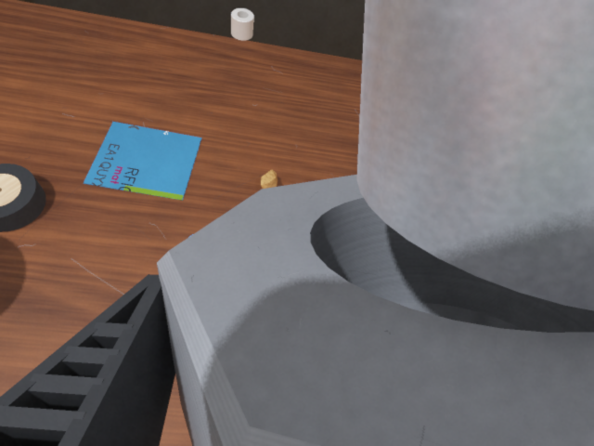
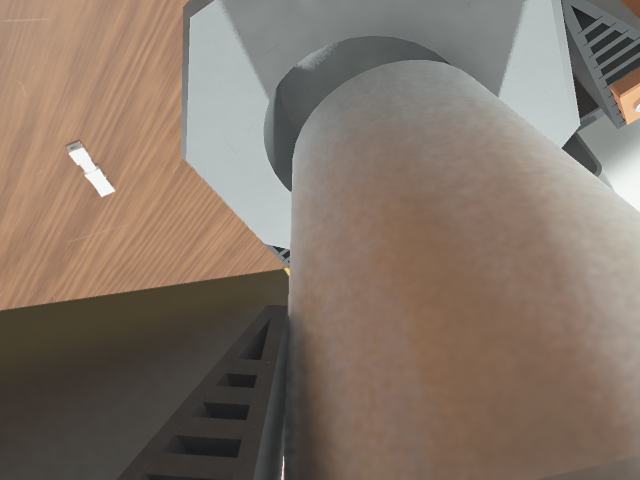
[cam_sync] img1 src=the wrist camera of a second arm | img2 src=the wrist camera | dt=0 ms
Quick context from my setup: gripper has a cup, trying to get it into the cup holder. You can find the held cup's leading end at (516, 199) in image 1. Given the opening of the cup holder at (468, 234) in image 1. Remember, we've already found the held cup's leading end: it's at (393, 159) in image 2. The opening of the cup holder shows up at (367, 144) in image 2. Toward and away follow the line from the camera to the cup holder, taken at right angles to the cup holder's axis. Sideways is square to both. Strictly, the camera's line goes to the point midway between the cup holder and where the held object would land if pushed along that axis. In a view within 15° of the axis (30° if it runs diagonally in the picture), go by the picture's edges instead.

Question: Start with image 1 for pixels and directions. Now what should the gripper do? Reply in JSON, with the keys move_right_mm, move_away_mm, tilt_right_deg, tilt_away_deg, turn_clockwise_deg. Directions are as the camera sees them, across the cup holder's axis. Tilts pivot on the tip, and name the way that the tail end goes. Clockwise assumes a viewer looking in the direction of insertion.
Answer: {"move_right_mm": -5.6, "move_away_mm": 1.1, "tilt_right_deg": -11, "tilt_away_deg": 7, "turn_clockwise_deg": 0}
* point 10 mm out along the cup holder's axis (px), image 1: (477, 171)
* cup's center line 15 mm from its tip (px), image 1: (564, 90)
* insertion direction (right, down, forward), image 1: [0.03, 0.94, 0.35]
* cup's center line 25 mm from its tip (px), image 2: (428, 243)
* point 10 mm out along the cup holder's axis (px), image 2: (367, 170)
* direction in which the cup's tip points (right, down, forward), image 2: [-0.15, -0.75, 0.65]
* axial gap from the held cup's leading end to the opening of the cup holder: 7 mm
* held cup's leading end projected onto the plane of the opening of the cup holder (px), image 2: (391, 142)
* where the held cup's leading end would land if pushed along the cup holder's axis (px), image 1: (508, 243)
